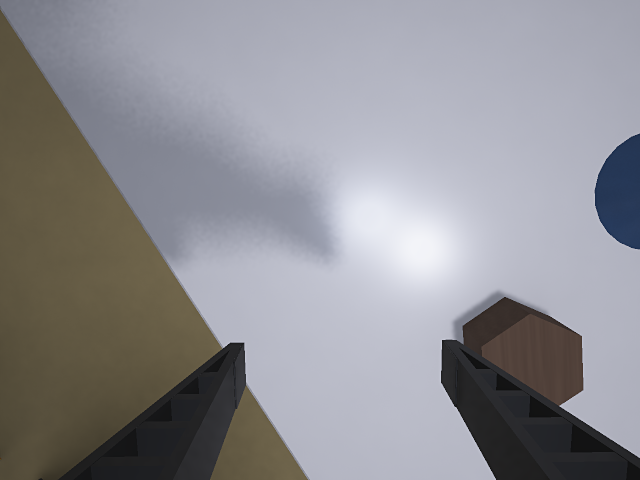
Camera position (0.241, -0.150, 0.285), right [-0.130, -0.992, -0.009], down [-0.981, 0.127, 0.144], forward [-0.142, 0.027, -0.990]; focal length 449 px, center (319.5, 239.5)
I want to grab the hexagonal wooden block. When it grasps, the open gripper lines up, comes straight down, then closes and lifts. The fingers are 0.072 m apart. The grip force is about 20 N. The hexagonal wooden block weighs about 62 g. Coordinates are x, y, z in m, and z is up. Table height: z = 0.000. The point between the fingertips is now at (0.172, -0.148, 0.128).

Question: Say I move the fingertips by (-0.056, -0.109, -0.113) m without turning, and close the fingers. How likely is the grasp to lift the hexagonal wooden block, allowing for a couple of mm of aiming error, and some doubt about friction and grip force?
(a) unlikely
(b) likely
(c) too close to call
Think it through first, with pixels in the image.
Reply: Open fingertips: (460, 352) and (576, 351)
Their height above the table: 0.015 m
Way in: clear.
The fingers overlap it by 0.021 m from their tips.
Width at the pads: 0.058 m
Once gripped, the pads press on it about 5° from head-on.
Weight: about 62 g
Center of mass: (519, 356), 0.002 m horizontally from the middle of where it's gripped
The pads can hold that.
Answer: b

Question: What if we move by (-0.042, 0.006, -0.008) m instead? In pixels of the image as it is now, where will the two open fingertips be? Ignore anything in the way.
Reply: (250, 454) and (430, 452)

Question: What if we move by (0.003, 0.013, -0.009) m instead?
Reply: (216, 350) and (401, 348)

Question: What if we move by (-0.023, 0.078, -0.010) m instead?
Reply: (67, 429) and (246, 427)

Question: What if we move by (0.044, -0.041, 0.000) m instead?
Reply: (342, 232) and (547, 229)
